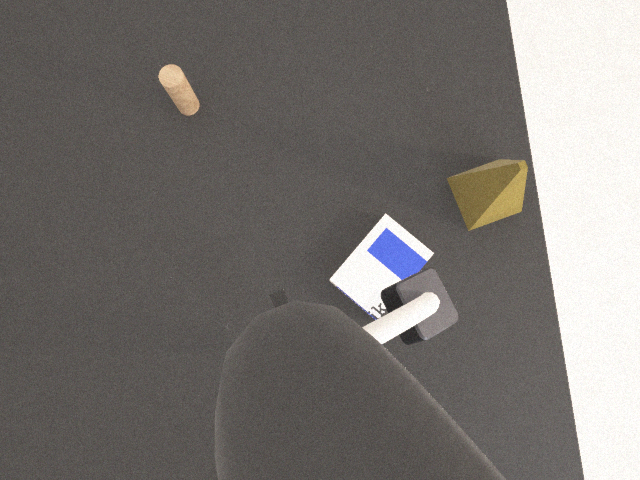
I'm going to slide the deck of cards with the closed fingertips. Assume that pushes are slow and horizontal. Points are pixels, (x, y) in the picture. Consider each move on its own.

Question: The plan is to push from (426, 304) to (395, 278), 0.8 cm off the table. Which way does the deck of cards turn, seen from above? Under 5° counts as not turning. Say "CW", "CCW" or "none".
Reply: none

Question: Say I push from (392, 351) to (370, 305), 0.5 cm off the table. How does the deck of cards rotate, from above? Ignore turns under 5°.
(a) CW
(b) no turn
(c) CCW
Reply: a

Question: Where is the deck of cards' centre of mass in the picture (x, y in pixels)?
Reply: (380, 267)

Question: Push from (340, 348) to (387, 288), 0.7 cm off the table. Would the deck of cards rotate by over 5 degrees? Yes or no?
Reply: Yes

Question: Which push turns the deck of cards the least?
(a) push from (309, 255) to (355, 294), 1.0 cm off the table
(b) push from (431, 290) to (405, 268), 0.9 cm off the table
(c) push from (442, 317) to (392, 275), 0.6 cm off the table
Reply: (c)
